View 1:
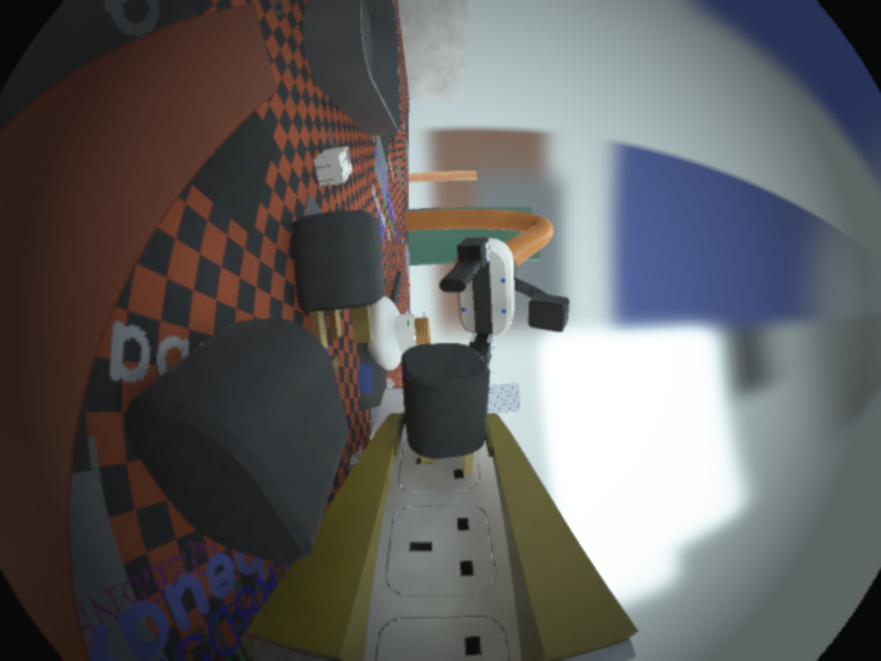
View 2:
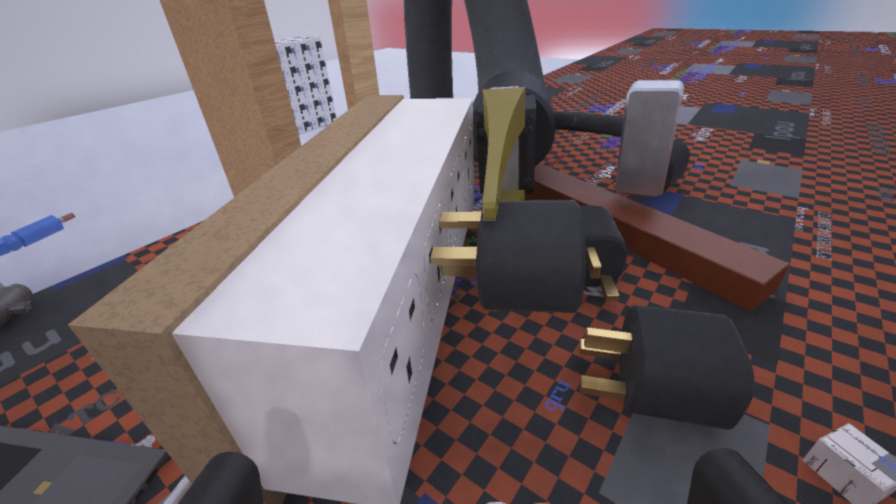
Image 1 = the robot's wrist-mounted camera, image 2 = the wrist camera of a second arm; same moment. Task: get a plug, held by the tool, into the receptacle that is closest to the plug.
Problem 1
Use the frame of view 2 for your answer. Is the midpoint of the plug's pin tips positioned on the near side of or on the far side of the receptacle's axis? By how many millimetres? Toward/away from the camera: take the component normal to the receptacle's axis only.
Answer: near side, 0.9 mm
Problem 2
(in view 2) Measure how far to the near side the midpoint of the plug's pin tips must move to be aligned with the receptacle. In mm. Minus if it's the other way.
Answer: -0.9
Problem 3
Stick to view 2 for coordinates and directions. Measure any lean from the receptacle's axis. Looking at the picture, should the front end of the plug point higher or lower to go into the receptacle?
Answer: higher
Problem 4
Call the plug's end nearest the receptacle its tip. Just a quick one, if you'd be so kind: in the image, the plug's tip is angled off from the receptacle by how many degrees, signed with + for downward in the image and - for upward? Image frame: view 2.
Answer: +2°
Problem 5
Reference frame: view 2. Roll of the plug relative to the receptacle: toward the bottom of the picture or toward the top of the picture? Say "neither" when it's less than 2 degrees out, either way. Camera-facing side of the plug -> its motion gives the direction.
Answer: down
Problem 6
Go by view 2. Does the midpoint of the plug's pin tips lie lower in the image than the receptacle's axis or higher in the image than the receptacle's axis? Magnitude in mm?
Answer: higher, 2.0 mm
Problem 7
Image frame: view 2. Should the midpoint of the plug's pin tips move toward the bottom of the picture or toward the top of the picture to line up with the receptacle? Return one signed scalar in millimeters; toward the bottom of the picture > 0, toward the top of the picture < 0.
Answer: 2.0
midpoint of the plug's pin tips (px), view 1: [443, 459]
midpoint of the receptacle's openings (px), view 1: [439, 460]
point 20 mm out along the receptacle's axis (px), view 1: [436, 429]
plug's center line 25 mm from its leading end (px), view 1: [443, 420]
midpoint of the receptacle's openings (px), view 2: [437, 258]
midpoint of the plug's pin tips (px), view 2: [439, 254]
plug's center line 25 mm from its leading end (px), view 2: [498, 254]
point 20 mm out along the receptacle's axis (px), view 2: [484, 261]
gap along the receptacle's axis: 0.8 mm
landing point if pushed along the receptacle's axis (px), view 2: [437, 254]
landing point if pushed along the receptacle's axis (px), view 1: [443, 460]
